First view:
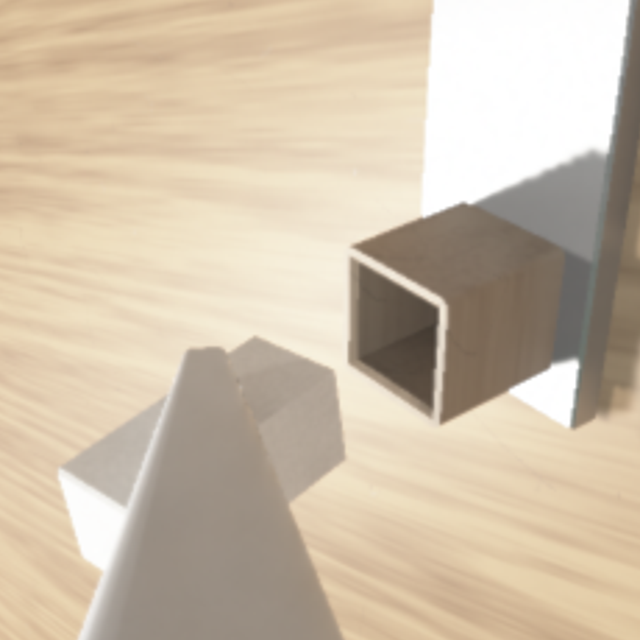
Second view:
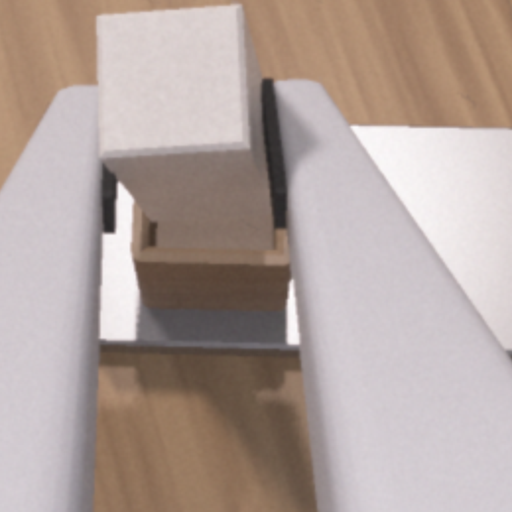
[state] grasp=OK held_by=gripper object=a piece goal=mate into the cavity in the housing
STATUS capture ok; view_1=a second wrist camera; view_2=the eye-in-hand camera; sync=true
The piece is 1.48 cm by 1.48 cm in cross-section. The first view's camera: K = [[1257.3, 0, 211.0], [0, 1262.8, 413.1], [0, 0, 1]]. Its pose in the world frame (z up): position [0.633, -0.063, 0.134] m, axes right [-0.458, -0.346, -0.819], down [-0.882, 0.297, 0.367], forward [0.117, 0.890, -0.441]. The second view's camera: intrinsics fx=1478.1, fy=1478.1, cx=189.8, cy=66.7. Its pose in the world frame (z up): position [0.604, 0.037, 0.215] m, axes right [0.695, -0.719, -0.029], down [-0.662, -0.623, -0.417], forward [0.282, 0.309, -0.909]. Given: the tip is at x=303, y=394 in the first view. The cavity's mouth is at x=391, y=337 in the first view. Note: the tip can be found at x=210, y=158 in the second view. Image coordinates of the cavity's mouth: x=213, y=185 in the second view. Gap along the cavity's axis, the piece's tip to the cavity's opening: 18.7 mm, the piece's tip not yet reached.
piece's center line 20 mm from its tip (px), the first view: x=197, y=471
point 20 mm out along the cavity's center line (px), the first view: x=281, y=386
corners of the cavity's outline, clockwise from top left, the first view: x=354, y=263, x=434, y=309, x=428, y=411, x=352, y=361
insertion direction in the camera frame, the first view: [0.82, -0.37, 0.44]
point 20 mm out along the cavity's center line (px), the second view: x=211, y=129
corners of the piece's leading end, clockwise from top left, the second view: x=153, y=108, x=262, y=100, x=268, y=210, x=156, y=217
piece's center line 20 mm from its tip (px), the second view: x=190, y=118
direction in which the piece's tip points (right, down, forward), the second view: [0.12, 0.28, 0.95]
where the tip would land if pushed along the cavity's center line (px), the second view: x=212, y=209
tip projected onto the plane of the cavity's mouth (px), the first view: x=406, y=347
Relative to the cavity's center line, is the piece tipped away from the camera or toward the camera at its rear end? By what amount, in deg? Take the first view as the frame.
3° toward
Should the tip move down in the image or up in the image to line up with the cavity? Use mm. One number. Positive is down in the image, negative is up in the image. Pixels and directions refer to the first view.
-2.3
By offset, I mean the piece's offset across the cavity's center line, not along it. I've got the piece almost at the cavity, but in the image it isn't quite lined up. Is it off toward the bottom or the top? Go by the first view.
bottom
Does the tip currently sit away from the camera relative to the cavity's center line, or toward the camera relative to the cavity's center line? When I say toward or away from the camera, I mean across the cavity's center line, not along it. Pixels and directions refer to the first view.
toward
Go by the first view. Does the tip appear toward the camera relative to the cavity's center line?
yes
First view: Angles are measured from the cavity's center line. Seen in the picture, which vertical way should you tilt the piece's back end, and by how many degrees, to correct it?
Up, 9°
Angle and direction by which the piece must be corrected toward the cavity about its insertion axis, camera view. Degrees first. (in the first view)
3° clockwise
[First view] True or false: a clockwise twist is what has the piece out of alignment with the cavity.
False
